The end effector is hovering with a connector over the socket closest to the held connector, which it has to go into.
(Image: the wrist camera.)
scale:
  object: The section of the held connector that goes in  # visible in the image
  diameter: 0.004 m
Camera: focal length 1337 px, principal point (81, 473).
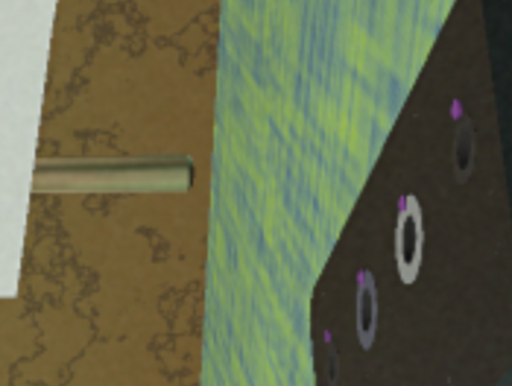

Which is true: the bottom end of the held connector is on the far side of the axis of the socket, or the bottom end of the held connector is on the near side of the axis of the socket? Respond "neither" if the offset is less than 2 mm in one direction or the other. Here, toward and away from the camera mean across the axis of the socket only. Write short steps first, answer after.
Tip at (192, 172), socket at (464, 149)
Gap along the axis ≈ 30.0 mm
Pushed straight in, it lands at (466, 169)
Its miss has a component of 3.1 px to the near side
Scale that way ≈ 3.03 px/mm
Offset = 3.1 / 3.03 = 1.0 mm
Answer: neither

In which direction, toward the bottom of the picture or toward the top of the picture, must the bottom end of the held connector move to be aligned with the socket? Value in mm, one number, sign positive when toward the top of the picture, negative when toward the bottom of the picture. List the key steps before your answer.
Tip at (192, 172), socket at (464, 149)
Gap along the axis ≈ 30.0 mm
Pushed straight in, it lands at (466, 169)
Its miss has a component of 20.2 px toward the bottom of the picture
Scale that way ≈ 9.42 px/mm
Offset = 20.2 / 9.42 = 2.1 mm
Answer: 2.1
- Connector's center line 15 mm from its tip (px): (53, 174)
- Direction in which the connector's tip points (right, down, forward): [1.00, -0.02, 0.06]
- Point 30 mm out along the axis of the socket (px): (190, 152)
